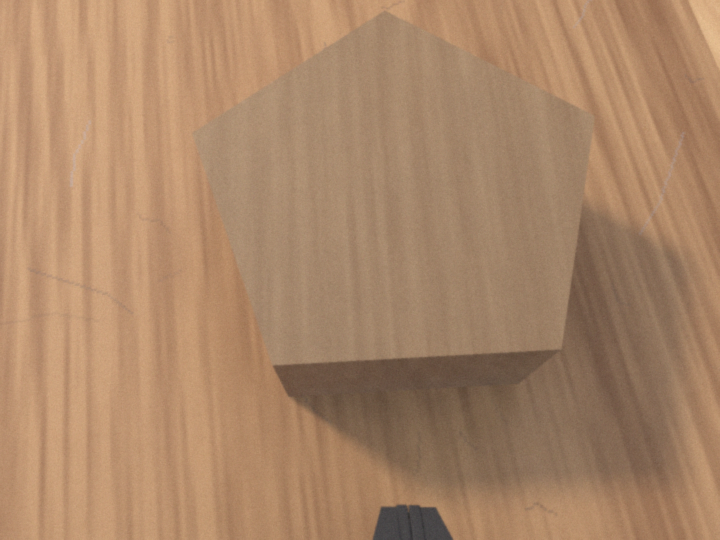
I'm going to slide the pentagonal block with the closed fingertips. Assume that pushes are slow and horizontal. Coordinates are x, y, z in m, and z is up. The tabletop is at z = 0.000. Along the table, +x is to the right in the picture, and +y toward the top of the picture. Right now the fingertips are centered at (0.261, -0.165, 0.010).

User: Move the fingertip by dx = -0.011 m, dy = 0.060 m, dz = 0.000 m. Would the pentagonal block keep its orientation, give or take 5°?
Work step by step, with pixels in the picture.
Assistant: The push goes from (406, 531) to (345, 226).
In the picture, it goes mostly up.
The center of mass is at (396, 216). Projected to the push's height, it's at (394, 226).
The push's line passes left of the center of mass.
Pushing up, left of the center of mass, turns it clockwise.
Answer: No

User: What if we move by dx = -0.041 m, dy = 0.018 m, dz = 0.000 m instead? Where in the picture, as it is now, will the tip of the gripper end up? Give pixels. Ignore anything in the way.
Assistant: (187, 426)

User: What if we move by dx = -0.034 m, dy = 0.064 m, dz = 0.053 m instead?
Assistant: (178, 37)

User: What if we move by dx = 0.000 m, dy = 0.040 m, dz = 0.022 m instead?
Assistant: (411, 279)

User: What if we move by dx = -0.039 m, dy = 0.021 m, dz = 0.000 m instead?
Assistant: (197, 412)
